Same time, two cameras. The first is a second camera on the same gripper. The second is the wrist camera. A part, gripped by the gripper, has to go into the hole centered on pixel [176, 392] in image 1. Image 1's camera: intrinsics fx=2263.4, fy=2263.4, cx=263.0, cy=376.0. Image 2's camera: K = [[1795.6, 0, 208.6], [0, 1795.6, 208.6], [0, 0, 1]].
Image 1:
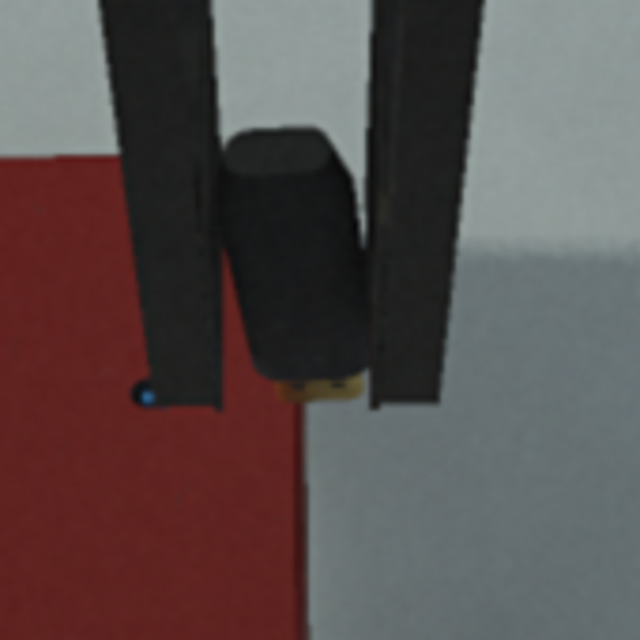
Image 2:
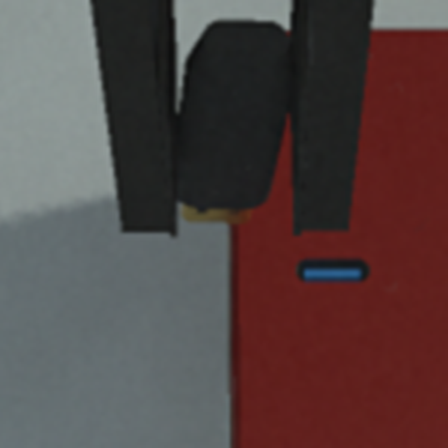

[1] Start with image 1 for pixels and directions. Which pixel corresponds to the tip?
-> (321, 390)
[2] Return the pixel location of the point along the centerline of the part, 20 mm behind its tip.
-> (300, 280)
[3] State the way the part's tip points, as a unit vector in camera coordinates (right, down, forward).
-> [0.11, 0.48, 0.87]
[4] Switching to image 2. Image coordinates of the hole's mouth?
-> (332, 270)
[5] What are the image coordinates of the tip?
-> (215, 214)
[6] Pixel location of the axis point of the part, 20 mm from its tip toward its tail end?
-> (229, 133)
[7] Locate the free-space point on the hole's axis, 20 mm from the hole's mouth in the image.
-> (343, 193)
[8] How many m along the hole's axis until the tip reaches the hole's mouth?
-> 0.0073 m
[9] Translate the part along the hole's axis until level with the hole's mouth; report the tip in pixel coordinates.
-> (215, 241)
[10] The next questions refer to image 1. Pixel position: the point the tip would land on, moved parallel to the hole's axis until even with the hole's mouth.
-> (322, 425)
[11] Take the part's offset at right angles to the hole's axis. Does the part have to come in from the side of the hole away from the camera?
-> No
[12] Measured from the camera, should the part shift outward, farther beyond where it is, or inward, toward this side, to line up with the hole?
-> Outward
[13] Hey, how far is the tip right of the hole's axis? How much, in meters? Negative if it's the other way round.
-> 0.0137
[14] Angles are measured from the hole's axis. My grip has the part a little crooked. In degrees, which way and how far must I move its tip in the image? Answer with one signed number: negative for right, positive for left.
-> 4°
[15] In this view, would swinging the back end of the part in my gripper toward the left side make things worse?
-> Yes
